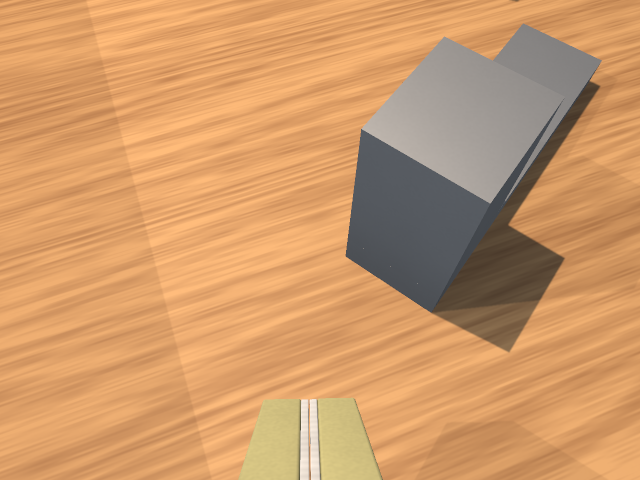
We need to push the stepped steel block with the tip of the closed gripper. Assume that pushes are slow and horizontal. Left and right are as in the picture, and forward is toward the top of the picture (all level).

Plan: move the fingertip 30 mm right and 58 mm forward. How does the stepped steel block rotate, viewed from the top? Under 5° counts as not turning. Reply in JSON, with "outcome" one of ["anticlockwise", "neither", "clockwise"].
{"outcome": "neither"}

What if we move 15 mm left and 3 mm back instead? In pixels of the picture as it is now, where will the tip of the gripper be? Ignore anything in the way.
[230, 470]

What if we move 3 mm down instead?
[309, 455]

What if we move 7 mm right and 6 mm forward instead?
[344, 420]

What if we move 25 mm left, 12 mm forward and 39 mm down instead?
[215, 422]

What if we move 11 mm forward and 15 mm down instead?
[310, 411]
